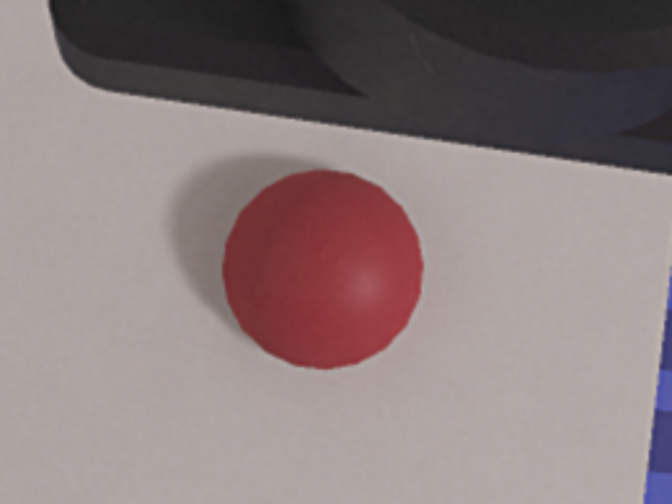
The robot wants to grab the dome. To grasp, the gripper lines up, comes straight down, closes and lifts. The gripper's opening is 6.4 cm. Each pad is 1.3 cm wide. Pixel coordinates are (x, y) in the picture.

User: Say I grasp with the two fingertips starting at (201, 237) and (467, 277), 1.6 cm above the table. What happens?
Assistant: It slips out of the fingers as they lift.
